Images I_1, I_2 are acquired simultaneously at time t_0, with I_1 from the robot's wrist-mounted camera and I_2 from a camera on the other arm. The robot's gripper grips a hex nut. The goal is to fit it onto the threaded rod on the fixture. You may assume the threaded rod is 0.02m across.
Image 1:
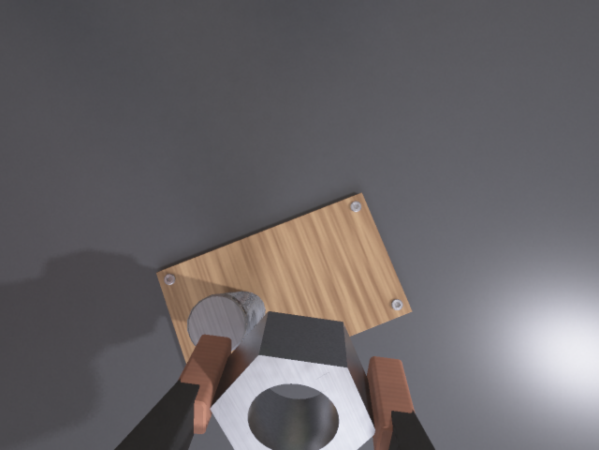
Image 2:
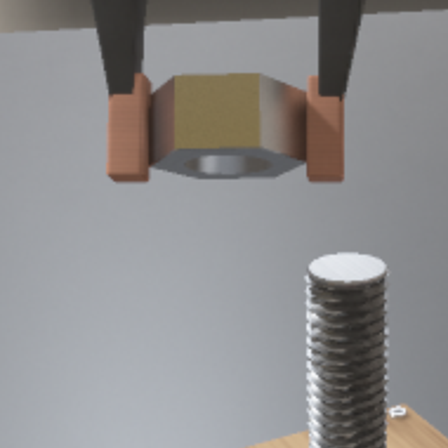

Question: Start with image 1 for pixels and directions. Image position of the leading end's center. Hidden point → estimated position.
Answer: (297, 368)

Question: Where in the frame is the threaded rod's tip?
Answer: (216, 325)

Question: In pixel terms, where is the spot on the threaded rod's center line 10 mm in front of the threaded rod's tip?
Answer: (209, 328)

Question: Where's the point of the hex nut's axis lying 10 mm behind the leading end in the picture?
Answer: (295, 396)

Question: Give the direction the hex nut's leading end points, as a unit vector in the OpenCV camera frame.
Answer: [0.05, -0.34, 0.94]

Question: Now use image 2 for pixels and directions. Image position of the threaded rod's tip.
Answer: (347, 266)

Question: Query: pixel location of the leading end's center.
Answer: (228, 165)

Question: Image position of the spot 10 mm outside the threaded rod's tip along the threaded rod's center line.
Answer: (347, 227)

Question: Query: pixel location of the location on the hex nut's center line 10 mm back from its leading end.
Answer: (228, 123)

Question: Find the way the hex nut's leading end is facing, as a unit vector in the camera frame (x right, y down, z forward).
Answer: [0.04, 0.99, -0.15]

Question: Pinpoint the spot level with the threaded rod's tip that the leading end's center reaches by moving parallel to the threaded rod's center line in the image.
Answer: (232, 259)

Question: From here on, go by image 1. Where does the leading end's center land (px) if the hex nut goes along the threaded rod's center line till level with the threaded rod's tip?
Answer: (299, 352)

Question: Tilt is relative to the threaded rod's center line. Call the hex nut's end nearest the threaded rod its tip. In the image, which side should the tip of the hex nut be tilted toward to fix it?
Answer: Left

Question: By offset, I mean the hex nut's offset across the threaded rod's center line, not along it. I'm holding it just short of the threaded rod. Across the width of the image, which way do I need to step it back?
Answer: To the left.

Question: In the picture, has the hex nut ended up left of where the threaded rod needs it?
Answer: No

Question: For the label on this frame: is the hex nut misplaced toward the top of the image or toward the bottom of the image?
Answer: Bottom

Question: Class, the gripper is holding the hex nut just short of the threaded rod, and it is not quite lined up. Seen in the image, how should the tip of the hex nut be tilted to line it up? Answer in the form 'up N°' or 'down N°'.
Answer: down 28°

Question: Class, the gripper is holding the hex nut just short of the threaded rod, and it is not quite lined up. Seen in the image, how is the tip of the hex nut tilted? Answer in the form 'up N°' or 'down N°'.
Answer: up 28°

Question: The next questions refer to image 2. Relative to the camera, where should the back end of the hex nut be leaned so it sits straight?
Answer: Toward the camera

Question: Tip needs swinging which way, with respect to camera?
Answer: Away from the camera.
